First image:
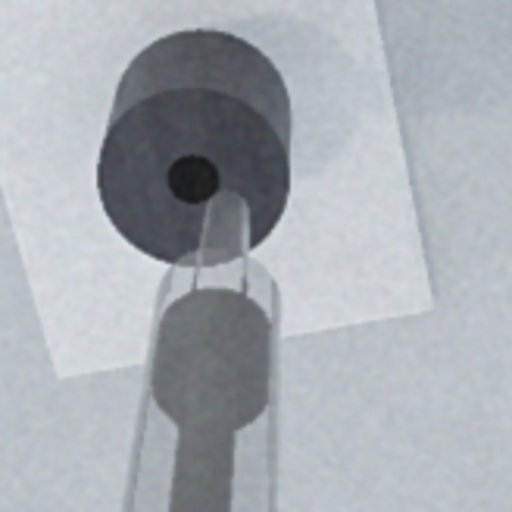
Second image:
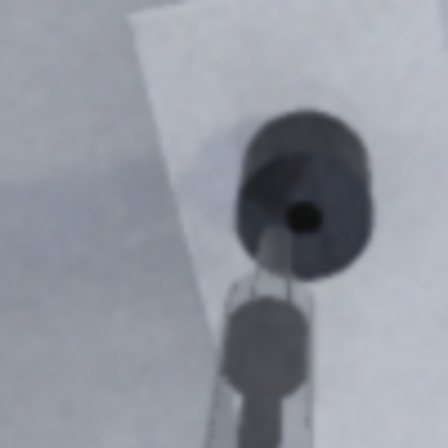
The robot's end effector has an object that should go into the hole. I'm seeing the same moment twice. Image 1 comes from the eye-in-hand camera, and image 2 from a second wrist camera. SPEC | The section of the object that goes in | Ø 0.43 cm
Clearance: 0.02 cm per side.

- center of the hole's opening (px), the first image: (193, 179)
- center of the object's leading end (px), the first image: (227, 209)
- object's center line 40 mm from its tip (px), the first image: (204, 458)
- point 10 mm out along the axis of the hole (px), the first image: (187, 226)
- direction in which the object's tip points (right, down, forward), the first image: [-0.01, -0.40, 0.91]
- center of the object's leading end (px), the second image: (276, 239)
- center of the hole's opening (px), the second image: (304, 218)
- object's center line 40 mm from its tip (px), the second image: (261, 419)
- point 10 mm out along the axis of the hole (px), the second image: (302, 252)
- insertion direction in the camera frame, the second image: [-0.01, -0.40, 0.91]
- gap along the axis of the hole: 6.3 mm
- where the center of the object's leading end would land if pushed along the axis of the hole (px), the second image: (278, 217)
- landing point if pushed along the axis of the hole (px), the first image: (229, 180)
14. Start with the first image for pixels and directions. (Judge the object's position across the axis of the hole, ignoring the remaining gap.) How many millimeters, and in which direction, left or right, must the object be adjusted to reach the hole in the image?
3.1 mm, left
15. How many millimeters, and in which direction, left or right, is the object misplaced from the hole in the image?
3.1 mm, right
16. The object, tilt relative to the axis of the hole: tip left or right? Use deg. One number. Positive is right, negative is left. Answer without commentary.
0
